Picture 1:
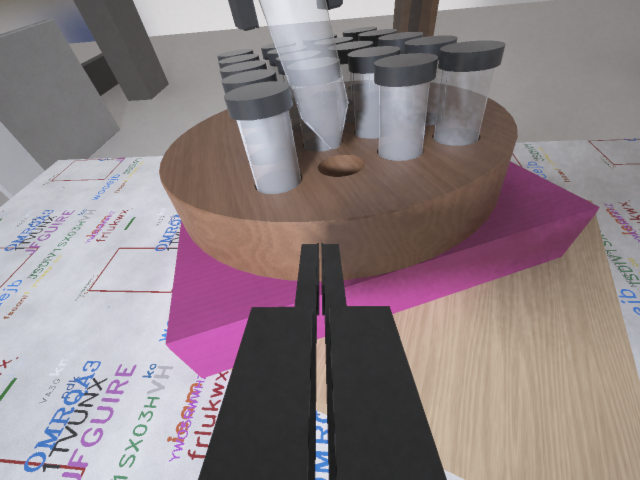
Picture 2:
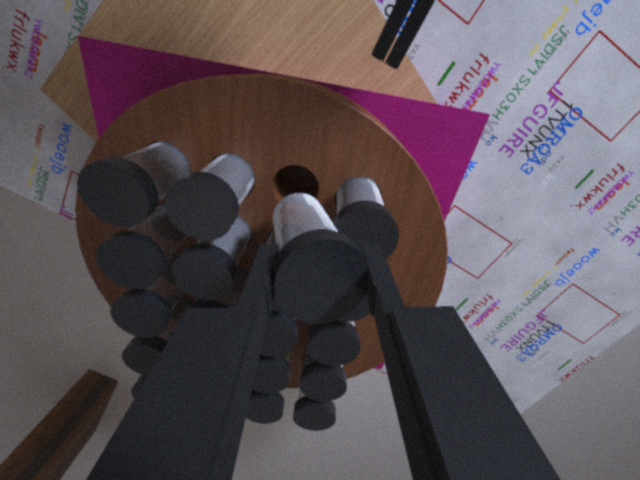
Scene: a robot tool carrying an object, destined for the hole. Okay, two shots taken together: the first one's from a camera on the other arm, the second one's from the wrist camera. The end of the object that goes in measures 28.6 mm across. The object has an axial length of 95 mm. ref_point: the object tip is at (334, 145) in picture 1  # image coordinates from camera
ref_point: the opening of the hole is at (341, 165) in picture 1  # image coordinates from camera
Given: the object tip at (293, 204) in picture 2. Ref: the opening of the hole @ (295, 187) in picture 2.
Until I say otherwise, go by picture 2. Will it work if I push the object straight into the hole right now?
Not yet. Tilt the object's back end 11° to the left and 10° further from the camera, pivoting on its leading end. Shift the object 2.1 mm to the left and 6.9 mm nearer to the camera. Then slide it straight in.
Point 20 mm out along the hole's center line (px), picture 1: (338, 135)
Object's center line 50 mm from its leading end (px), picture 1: (311, 65)
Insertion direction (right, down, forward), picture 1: [0.12, 0.76, 0.64]
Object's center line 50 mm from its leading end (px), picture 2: (305, 234)
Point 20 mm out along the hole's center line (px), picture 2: (291, 199)
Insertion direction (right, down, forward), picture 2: [0.05, -0.50, 0.86]
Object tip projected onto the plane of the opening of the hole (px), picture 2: (295, 198)
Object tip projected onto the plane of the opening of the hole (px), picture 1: (336, 161)
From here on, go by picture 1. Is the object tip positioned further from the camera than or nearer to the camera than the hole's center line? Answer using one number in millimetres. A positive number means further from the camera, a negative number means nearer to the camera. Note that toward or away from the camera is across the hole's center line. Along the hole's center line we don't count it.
6.5
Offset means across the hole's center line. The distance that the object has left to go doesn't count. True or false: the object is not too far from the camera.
False
